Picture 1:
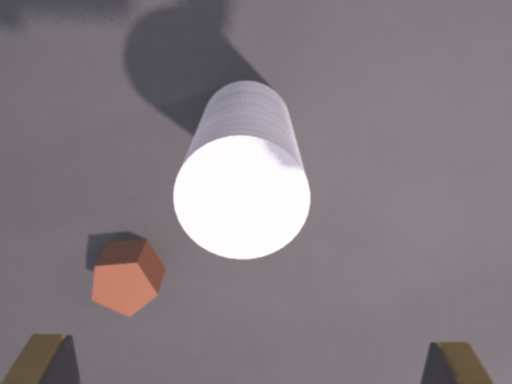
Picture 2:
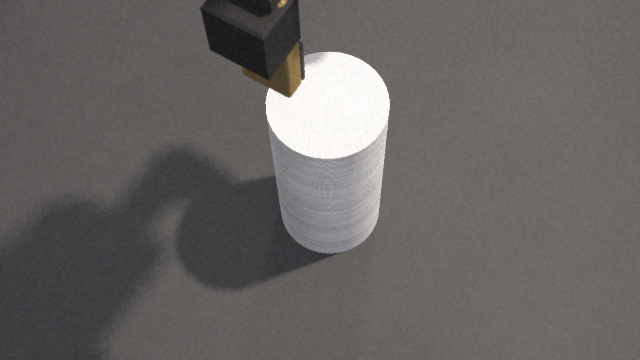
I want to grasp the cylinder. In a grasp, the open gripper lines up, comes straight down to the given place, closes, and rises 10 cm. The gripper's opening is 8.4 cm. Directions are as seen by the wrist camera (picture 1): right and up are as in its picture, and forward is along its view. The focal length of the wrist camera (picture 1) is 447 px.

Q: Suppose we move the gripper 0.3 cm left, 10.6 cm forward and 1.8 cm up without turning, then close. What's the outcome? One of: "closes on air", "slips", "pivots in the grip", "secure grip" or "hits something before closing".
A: slips

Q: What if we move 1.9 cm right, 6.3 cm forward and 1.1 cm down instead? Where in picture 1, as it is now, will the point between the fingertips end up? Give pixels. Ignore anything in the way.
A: (301, 332)

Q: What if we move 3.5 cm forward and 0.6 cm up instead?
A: (252, 306)

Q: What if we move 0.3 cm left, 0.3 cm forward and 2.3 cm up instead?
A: (240, 272)

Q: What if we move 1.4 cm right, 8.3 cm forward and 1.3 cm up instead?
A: (285, 261)

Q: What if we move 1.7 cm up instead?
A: (251, 299)

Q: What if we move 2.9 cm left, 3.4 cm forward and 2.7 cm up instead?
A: (162, 243)
